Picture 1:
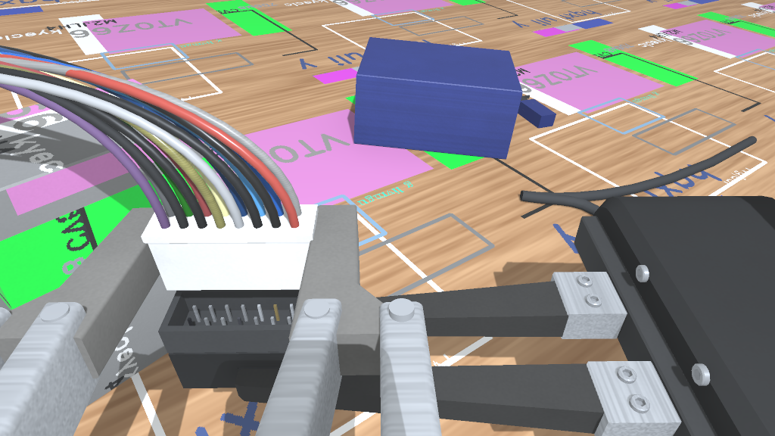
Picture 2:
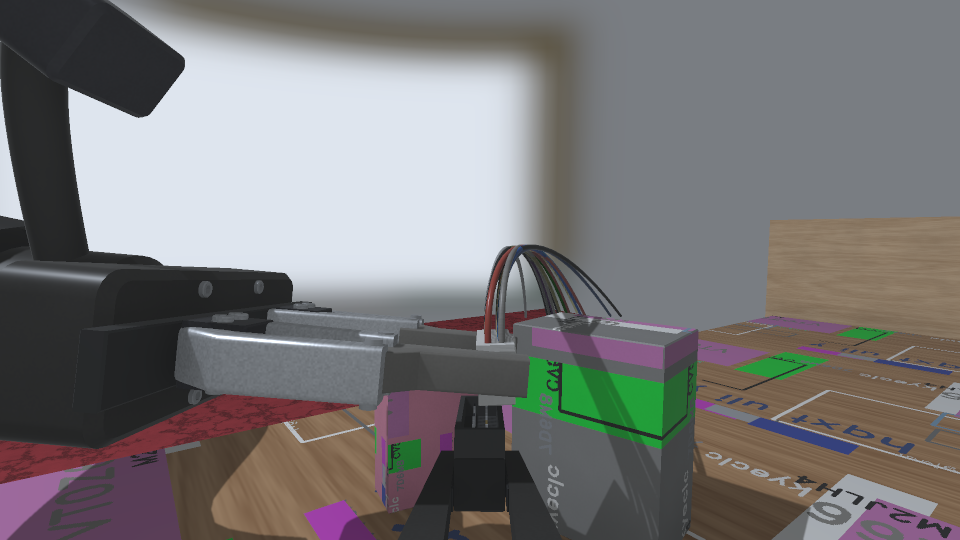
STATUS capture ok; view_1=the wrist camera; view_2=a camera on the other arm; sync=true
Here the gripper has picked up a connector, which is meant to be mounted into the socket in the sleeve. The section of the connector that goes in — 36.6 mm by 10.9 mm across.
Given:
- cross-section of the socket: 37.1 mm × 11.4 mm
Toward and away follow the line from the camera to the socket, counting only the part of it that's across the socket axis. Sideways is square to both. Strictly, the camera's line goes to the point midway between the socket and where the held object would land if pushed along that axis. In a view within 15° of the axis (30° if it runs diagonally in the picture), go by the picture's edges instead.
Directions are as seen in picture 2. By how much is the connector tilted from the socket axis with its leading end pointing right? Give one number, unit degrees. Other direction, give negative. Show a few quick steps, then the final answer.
Leading end at (495,390)
10 mm back along its center line: (494,360)
If it were straight, that would be at (495,360)
The difference has a component of 1.0 px left
At about 2.99 px/mm, that's 1.0 / 2.99 = 0.3 mm
Its back end leans asin(0.3 / 10) = 2° that way, so its leading end points right
So: 2

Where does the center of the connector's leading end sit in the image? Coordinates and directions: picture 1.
(246,274)

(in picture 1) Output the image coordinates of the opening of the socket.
(247,307)

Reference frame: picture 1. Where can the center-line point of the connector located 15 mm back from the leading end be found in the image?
(235,229)

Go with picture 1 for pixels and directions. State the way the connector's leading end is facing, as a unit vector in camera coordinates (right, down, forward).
[0.00, 0.77, 0.64]

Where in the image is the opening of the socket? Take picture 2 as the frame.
(480,410)

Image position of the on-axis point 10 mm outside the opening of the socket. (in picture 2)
(480,380)

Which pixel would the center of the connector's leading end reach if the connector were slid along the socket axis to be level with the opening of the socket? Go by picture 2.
(495,410)

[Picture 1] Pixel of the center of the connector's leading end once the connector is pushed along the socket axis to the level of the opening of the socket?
(251,293)

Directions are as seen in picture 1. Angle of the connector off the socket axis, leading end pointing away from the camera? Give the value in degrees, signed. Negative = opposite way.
2

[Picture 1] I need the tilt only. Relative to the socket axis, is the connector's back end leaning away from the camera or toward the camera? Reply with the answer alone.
Toward
